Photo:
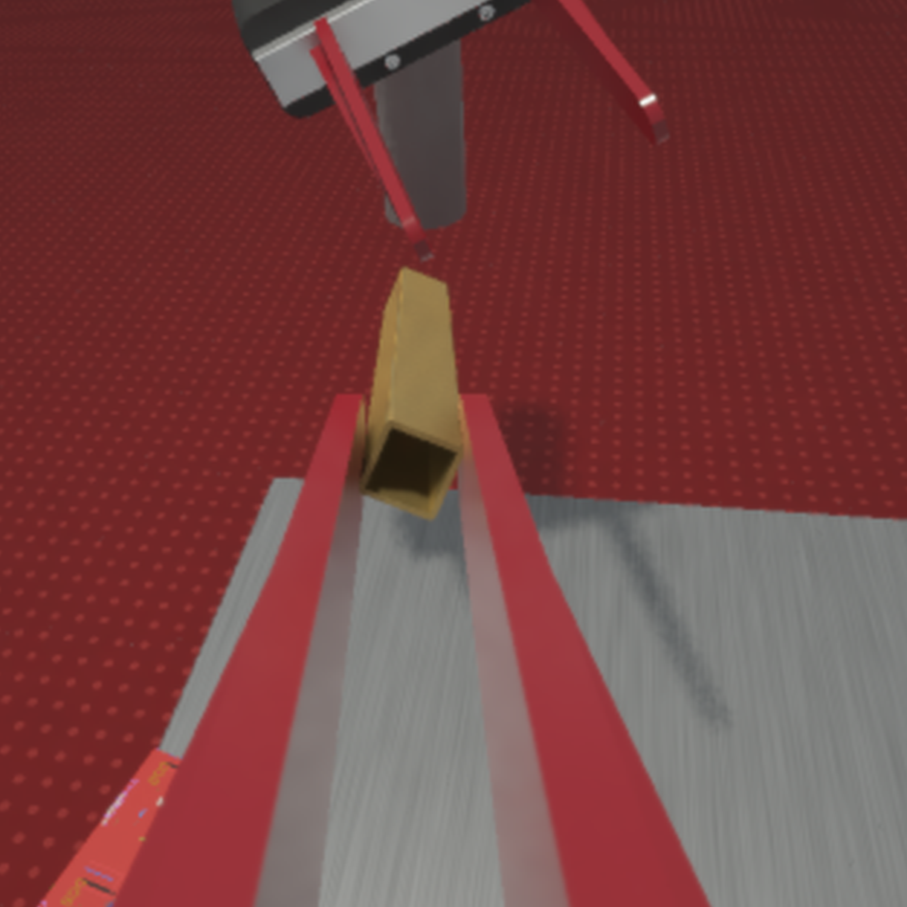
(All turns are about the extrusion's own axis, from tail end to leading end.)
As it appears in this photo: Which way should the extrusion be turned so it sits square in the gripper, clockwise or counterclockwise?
Counterclockwise
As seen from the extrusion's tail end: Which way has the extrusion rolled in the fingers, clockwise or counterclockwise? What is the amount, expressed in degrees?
Clockwise, 22.3°
